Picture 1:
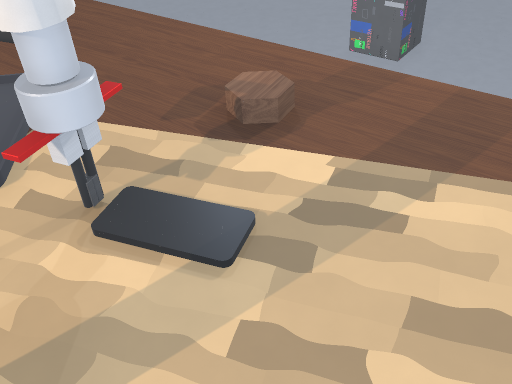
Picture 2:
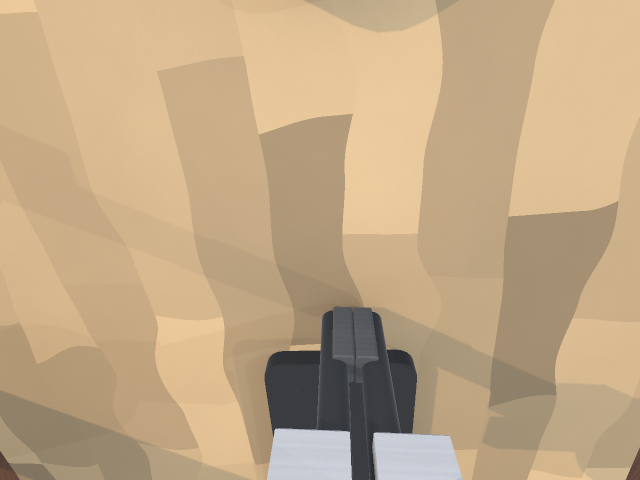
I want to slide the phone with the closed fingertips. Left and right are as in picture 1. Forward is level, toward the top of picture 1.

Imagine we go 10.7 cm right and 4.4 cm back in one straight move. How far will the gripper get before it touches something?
About 1.5 cm
